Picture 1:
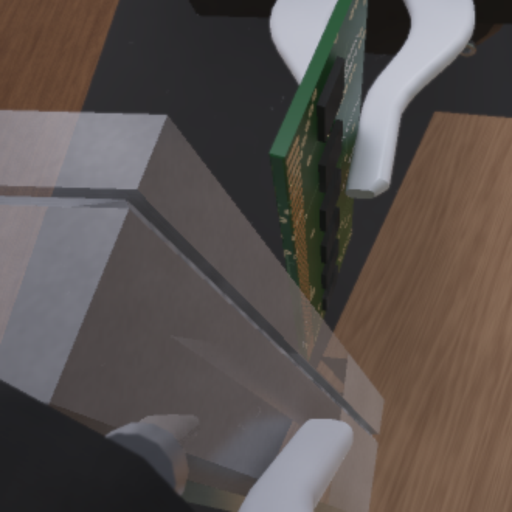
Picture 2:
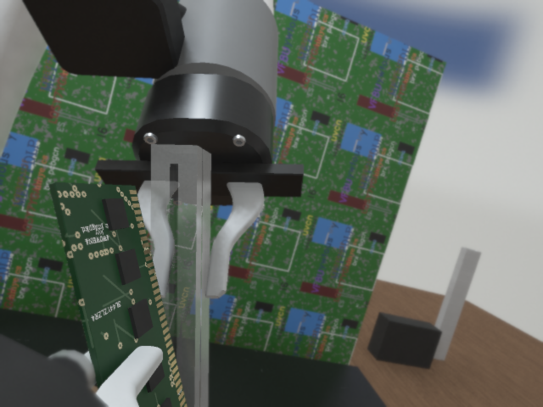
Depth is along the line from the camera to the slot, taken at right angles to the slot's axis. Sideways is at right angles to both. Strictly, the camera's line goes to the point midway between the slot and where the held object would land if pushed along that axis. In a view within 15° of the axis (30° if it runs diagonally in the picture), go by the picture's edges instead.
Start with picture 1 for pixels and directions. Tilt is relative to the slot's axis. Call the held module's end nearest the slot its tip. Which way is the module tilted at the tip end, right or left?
Left

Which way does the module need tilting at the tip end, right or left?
Right

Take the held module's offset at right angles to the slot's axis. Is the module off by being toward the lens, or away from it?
Away from the lens, 5 mm.

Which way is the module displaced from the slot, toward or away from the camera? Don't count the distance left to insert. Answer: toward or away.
away

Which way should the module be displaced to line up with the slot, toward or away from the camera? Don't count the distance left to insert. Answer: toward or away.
toward

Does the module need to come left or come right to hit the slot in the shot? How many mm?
Left, 2 mm

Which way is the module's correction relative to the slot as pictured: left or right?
Left

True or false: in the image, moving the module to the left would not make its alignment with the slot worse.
True
